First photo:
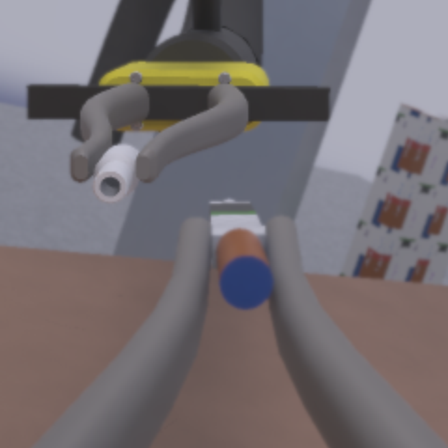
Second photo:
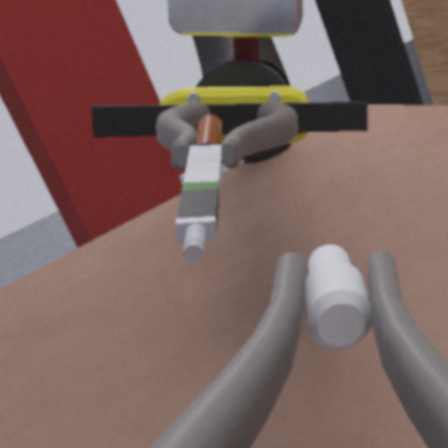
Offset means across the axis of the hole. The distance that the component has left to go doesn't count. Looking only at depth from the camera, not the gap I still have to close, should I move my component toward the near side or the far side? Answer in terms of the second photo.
Toward the near side.
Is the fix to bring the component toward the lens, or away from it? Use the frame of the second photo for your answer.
Toward the lens, 3.5 mm.
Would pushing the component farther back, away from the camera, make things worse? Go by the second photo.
Yes
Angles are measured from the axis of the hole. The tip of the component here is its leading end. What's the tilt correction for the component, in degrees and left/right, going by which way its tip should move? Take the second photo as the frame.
2° left
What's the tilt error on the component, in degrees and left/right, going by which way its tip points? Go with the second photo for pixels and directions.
2° right
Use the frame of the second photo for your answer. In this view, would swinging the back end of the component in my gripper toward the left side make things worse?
Yes
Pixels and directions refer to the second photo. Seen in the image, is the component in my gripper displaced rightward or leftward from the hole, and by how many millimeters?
Leftward, 27.0 mm
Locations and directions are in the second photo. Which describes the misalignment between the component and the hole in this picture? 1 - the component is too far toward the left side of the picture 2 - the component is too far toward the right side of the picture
1
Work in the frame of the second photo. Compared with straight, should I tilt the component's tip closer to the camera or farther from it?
Closer to the camera.
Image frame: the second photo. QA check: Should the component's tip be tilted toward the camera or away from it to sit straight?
The tip should be tilted 8° toward the camera.
